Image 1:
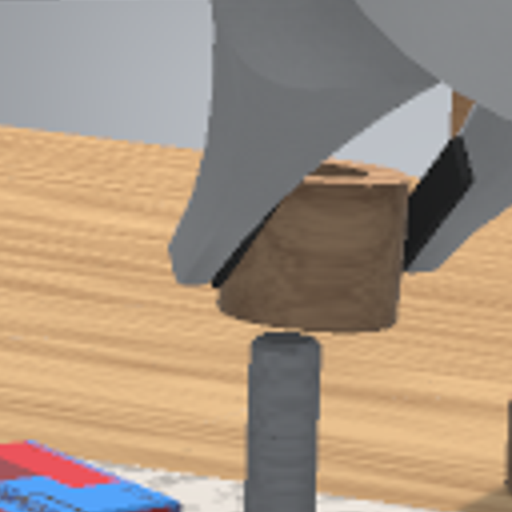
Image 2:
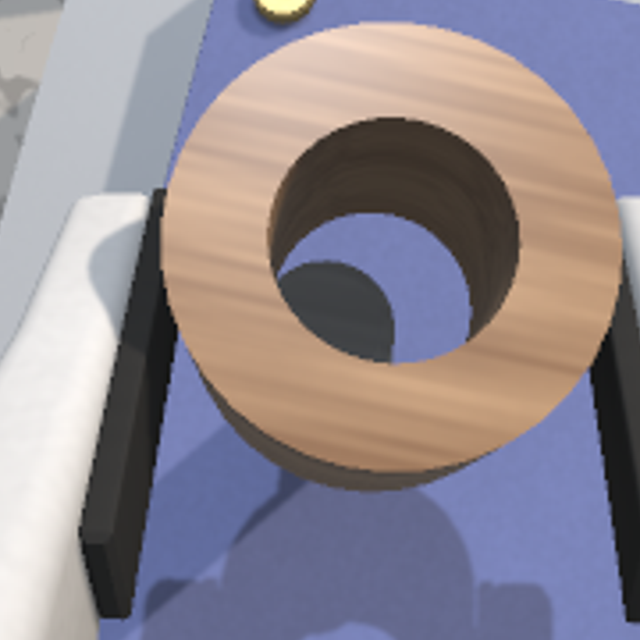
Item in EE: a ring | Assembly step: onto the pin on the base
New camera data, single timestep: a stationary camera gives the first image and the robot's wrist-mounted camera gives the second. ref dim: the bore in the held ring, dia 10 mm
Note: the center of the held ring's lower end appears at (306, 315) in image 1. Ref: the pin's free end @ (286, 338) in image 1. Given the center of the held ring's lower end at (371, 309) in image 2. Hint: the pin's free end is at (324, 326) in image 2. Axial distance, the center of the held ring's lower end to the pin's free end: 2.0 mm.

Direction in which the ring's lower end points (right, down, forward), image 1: [-0.09, 0.98, 0.20]
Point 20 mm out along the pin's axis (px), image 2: (302, 243)
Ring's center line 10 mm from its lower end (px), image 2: (385, 265)
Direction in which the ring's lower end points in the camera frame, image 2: [-0.05, 0.23, 0.97]
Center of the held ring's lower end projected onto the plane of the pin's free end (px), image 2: (371, 315)
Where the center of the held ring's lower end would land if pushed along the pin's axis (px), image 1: (306, 335)
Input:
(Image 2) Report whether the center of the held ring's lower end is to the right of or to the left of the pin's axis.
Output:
Right
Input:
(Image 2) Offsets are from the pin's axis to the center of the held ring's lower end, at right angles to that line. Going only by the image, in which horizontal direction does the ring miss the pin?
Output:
Rightward
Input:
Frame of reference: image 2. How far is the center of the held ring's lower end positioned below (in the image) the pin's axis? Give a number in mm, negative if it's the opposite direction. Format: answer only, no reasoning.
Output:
-1
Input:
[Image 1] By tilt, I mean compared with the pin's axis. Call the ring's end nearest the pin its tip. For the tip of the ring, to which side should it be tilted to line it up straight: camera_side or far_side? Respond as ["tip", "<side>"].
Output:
["tip", "far_side"]
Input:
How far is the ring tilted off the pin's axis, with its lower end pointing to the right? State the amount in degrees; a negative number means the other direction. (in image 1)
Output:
-3
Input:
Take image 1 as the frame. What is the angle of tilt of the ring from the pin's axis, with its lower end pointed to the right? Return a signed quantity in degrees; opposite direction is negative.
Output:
-3
